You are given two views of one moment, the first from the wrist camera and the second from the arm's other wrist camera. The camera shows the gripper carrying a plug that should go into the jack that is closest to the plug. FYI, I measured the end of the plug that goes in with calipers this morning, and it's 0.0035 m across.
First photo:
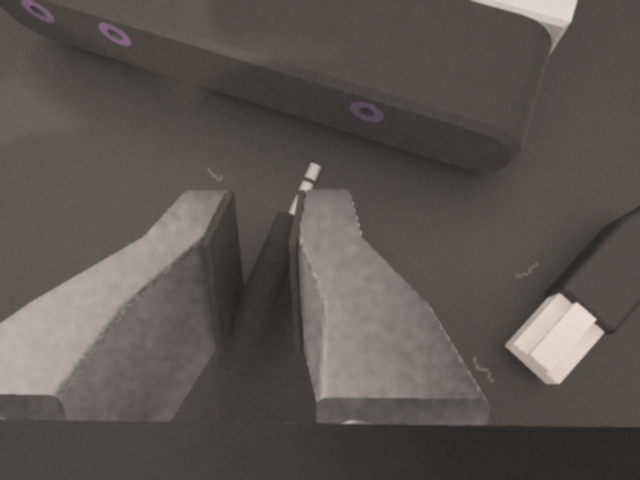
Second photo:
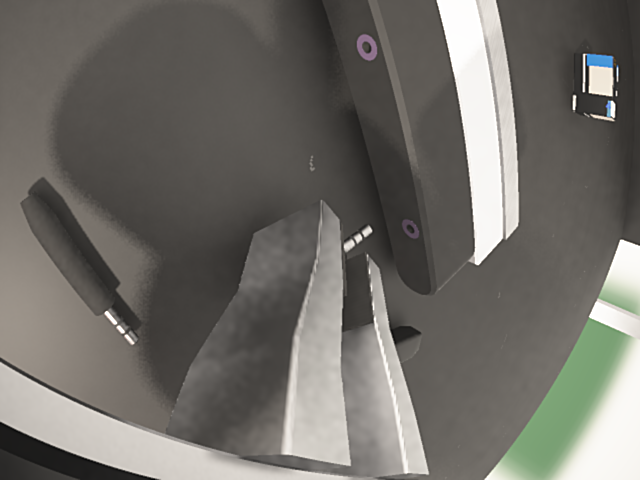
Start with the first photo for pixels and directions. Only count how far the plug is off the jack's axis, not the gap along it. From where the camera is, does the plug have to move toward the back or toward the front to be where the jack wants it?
front

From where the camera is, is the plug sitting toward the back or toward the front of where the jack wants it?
back

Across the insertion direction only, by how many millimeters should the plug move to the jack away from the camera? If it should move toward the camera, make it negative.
-6.0 mm

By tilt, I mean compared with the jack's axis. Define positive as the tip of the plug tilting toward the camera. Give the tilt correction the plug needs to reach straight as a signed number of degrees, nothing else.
3.9

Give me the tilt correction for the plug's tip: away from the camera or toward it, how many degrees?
Toward the camera, 3.9°

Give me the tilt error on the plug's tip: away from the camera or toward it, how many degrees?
Away from the camera, 3.9°

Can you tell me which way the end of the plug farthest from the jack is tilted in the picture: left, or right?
Left

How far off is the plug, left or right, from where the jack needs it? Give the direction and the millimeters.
6.3 mm left

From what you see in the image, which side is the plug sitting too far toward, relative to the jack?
The left

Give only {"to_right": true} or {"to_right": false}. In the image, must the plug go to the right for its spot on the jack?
{"to_right": true}
